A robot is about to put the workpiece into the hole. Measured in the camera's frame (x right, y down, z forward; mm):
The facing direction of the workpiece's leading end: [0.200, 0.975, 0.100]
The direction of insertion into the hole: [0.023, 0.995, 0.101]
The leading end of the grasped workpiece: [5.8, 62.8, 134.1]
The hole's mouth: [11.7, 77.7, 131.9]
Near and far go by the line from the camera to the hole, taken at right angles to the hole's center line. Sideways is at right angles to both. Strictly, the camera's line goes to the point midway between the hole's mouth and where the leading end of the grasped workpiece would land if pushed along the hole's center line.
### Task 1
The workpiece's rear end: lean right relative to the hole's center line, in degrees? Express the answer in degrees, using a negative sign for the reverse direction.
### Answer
-10.2
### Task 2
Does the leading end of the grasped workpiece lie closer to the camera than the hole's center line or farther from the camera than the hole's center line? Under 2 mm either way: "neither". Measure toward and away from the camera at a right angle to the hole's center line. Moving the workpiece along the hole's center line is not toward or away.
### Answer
Farther
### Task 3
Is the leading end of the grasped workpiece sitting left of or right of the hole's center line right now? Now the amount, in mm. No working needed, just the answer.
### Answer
6 mm left
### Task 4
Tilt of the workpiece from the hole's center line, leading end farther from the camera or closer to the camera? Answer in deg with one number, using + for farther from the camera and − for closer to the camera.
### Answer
0.6
